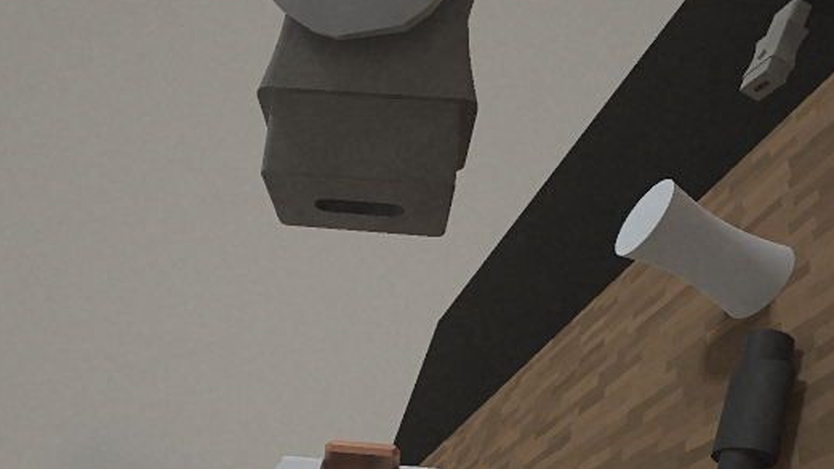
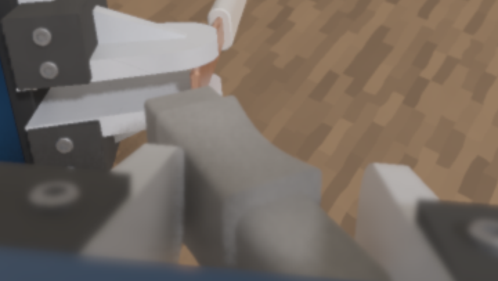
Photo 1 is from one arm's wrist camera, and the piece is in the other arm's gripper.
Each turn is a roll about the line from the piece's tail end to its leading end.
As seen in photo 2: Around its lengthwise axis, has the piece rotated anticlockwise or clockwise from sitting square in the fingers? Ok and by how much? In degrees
3.8° anticlockwise
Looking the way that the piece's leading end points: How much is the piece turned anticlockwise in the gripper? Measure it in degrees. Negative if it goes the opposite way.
3.8
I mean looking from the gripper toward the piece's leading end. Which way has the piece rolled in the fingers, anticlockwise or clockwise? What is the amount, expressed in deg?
3.8° anticlockwise
